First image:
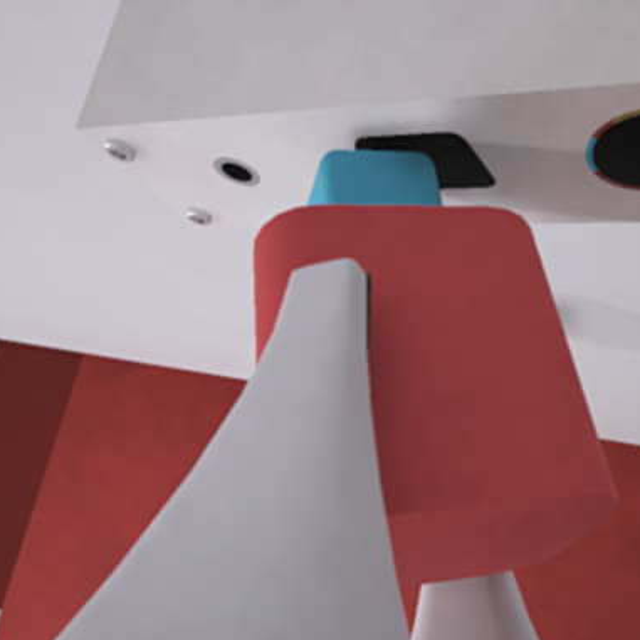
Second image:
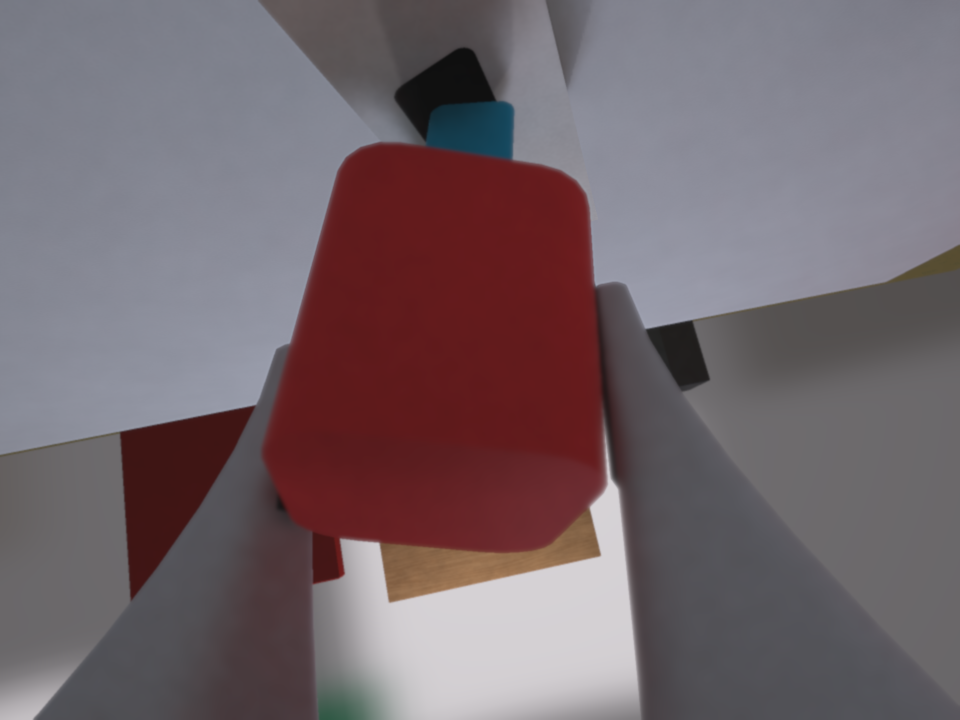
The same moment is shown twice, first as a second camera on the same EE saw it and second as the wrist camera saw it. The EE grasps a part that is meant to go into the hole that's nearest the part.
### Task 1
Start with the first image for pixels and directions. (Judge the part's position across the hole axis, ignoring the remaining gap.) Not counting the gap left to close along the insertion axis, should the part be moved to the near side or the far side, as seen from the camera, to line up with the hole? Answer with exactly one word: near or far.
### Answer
near

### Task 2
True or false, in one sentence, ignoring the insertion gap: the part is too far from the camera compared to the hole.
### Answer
True, it is too far from the camera.

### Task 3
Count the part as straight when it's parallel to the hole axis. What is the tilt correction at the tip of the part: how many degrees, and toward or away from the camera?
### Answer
18° toward the camera

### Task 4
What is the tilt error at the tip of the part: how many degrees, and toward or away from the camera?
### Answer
18° away from the camera

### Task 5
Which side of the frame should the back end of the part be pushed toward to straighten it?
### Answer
Left

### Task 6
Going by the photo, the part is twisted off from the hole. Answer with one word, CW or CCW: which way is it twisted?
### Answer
CW

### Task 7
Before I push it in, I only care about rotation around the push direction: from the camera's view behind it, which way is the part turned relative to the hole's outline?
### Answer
Clockwise

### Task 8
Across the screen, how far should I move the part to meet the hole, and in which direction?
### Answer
6.7 mm to the right

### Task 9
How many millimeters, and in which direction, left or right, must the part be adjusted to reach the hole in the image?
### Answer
6.7 mm, right

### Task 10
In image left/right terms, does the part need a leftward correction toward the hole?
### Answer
No
